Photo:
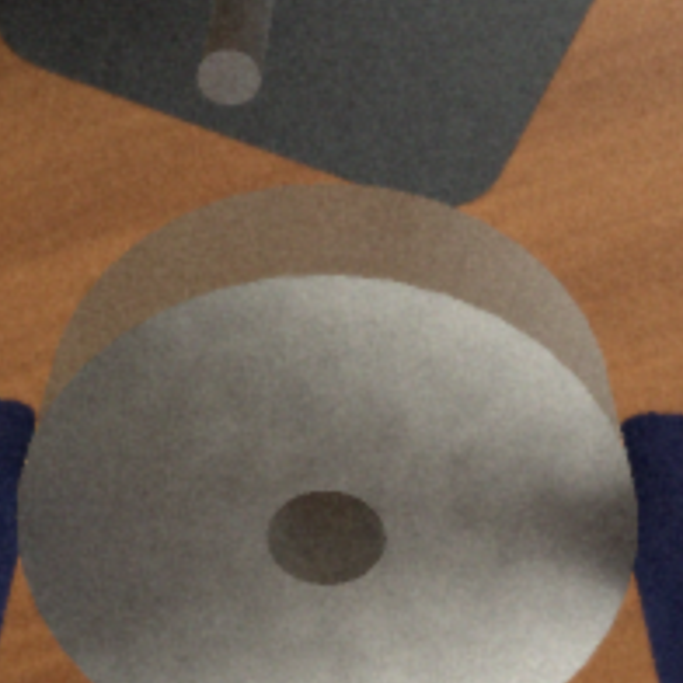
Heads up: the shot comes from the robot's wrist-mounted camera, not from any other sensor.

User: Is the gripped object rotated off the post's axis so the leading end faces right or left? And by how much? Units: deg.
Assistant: 1° left
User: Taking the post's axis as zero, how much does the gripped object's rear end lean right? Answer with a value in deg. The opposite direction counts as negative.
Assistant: 1
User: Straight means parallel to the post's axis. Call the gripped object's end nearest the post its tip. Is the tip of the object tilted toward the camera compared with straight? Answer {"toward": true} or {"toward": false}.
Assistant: {"toward": false}
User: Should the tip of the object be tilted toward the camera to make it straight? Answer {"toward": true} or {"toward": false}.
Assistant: {"toward": true}
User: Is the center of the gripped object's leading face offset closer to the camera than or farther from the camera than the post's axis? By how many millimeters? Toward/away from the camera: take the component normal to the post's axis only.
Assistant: 3 mm farther
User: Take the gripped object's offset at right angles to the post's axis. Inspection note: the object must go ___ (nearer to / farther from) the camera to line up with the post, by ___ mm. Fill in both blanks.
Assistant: Nearer to, 3 mm
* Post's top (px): [229, 77]
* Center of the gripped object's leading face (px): [328, 425]
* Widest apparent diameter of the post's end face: 63 px
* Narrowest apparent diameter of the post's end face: 54 px
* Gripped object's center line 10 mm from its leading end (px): [326, 528]
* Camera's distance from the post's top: 15.4 cm
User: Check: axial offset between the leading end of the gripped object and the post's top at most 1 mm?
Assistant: No
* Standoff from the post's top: 42 mm
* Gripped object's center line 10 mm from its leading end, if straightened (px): [322, 532]
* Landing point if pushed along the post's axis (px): [345, 121]
